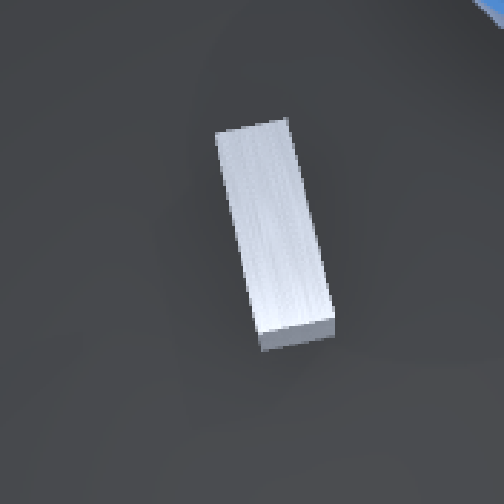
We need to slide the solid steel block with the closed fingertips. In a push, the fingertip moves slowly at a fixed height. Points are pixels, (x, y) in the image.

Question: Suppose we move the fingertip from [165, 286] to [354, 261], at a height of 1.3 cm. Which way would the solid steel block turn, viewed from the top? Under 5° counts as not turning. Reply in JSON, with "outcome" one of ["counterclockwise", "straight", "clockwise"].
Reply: {"outcome": "counterclockwise"}
